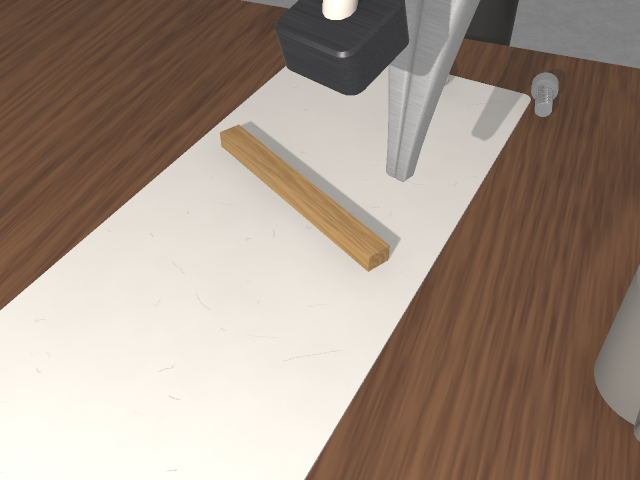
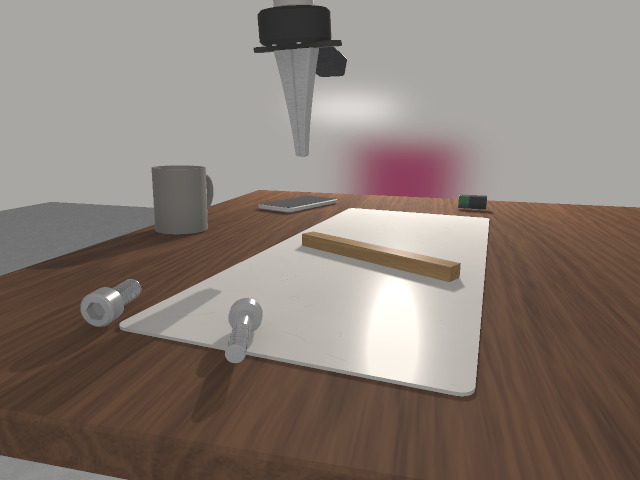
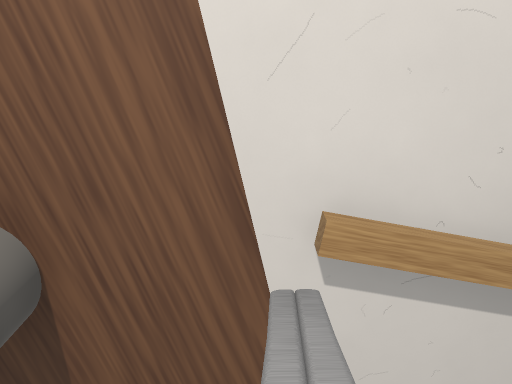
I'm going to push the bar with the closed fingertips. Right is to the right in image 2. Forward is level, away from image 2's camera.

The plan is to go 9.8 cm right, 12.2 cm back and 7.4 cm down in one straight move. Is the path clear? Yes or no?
Yes
